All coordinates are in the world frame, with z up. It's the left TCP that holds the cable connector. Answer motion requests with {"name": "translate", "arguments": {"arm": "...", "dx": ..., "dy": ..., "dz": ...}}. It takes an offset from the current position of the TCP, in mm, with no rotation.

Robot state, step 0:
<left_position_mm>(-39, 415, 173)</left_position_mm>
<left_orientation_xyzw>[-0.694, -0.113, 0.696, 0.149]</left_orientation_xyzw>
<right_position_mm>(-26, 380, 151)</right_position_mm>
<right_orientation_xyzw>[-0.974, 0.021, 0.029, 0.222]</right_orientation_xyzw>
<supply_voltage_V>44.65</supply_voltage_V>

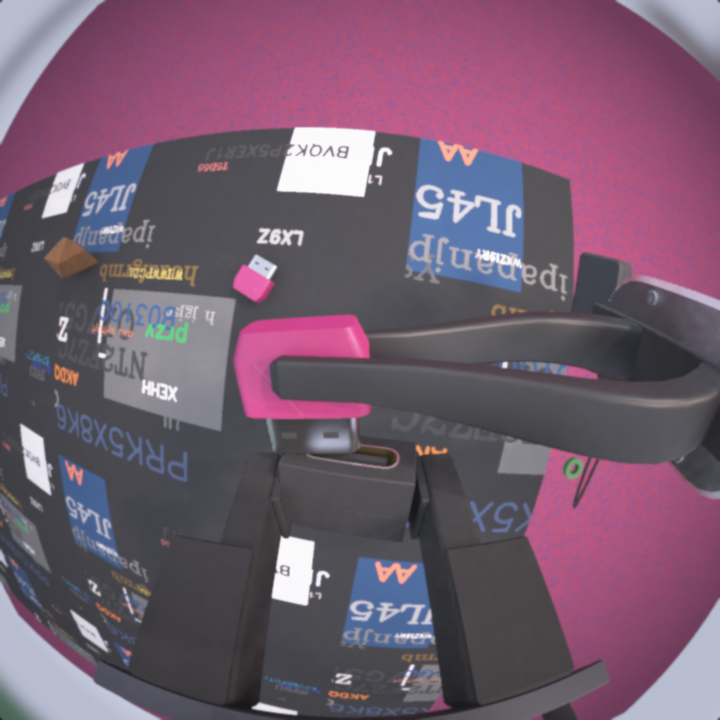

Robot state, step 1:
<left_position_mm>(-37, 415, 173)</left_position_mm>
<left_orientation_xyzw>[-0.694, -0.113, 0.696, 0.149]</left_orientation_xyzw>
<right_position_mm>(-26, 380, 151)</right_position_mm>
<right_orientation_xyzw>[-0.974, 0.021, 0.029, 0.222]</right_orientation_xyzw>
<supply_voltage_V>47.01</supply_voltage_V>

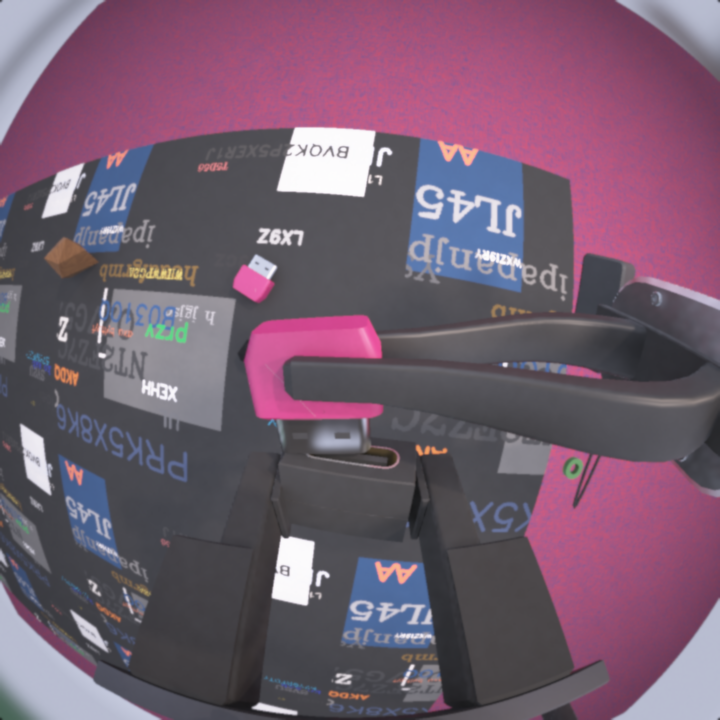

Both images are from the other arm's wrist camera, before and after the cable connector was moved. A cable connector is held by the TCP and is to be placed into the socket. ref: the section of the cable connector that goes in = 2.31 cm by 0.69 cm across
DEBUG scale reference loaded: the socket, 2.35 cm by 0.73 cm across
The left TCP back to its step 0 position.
{"name": "translate", "arguments": {"arm": "left", "dx": -2, "dy": 0, "dz": 0}}
